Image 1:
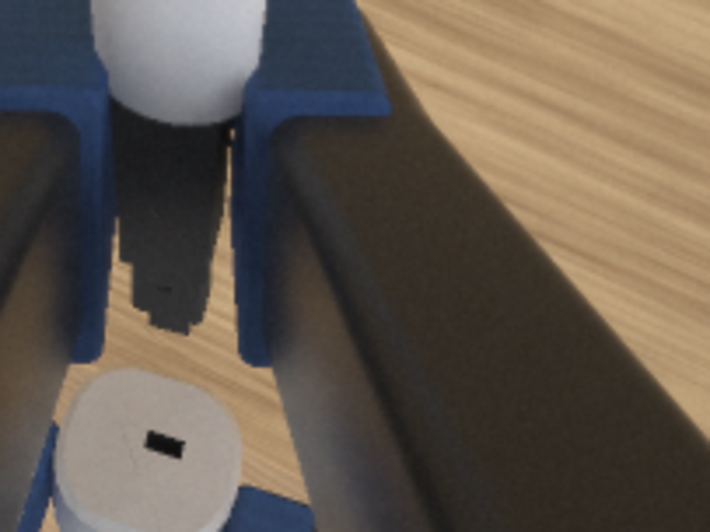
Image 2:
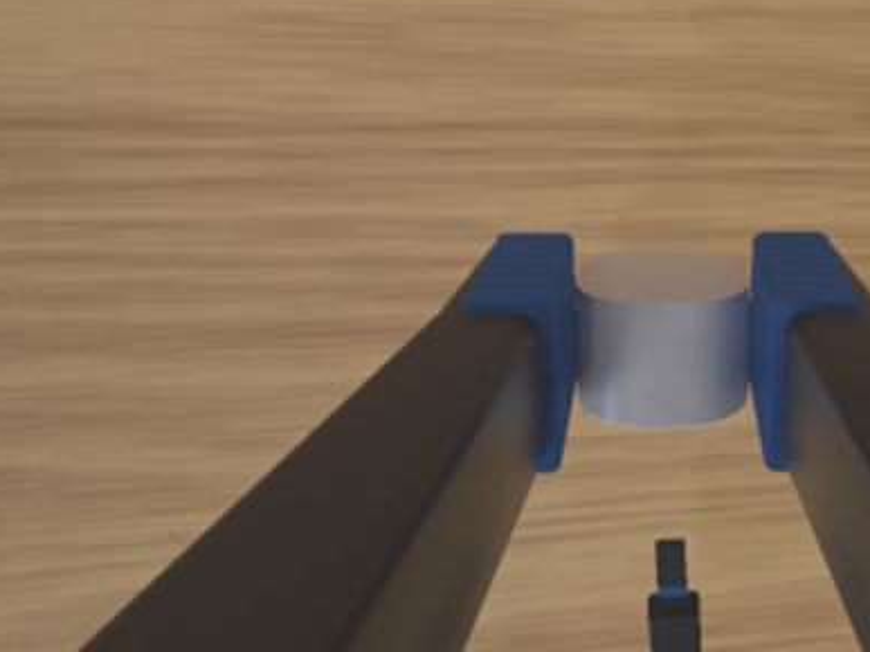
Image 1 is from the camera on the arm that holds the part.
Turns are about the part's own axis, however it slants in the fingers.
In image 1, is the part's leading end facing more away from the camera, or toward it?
Away
